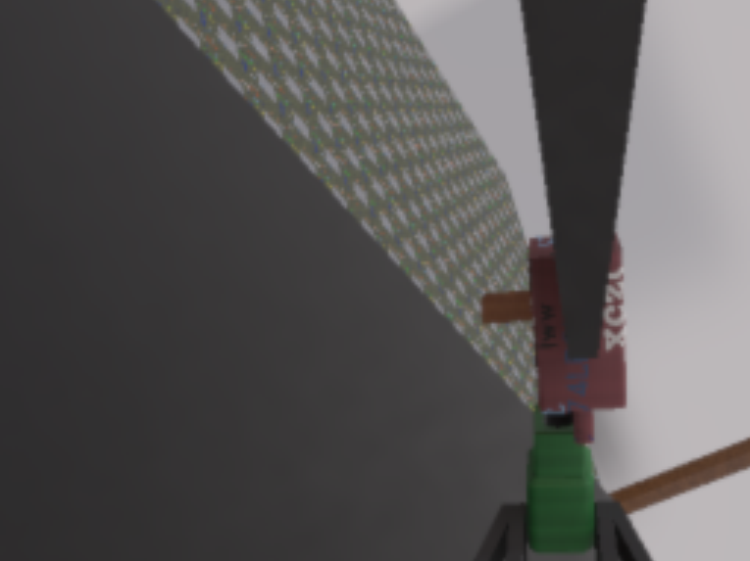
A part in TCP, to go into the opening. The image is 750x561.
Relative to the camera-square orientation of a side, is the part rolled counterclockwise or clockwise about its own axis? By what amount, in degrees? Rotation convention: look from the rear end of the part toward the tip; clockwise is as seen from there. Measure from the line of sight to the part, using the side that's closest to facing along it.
Unclear from this view: probably between 8.0° clockwise and 21.0° counterclockwise. I'd look again from closer, or from another side.

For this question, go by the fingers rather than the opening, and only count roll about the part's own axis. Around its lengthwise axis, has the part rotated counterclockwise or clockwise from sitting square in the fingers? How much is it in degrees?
Can't tell exactly from this view: somewhere between 24.0° clockwise and 6.0° counterclockwise. A closer look or another angle would help.

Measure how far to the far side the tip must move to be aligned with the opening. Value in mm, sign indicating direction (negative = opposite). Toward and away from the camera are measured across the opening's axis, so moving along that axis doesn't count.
8.8

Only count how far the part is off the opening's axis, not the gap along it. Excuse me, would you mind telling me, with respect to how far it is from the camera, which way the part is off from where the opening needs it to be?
Too near the camera

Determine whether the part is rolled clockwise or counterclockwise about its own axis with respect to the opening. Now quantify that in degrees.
Unclear from this view: probably between 10.0° clockwise and 19.0° counterclockwise. A closer look or another angle would help.

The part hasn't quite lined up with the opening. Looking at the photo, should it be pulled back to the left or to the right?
It should be pulled back to the left.

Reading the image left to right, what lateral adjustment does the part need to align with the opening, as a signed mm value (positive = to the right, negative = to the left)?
-4.3 mm

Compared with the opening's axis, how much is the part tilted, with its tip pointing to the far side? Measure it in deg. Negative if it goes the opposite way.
-2.0

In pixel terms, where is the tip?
[584, 435]

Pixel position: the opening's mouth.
[558, 416]

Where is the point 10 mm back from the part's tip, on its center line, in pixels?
[580, 378]

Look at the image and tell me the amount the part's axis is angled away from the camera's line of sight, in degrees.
67.0°

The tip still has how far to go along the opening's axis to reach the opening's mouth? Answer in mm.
0.3 mm

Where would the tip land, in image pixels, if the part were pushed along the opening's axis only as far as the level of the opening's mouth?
[584, 437]

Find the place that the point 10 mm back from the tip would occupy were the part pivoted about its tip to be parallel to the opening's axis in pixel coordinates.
[583, 379]
